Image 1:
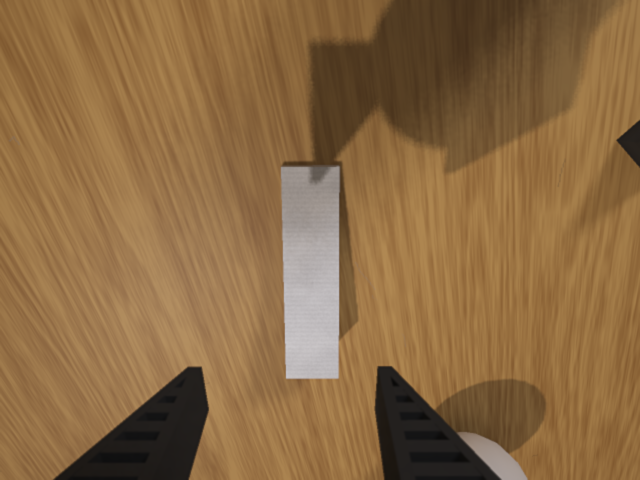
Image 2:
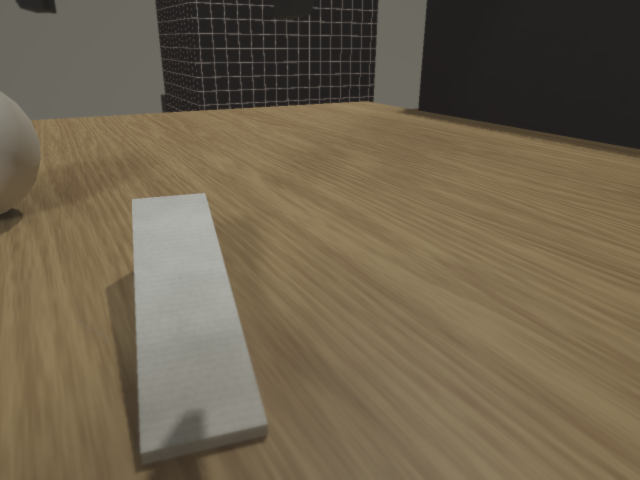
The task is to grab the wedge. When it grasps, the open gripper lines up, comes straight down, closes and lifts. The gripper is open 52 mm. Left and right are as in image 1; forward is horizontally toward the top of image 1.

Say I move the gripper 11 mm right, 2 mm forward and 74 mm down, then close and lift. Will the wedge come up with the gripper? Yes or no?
Yes

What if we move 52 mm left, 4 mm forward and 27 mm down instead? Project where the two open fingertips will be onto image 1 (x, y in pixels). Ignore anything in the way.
(79, 324) and (222, 323)

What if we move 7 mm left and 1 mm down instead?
(181, 387) and (351, 386)

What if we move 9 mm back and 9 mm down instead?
(216, 388) and (370, 388)

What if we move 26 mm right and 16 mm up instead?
(287, 435) and (481, 434)
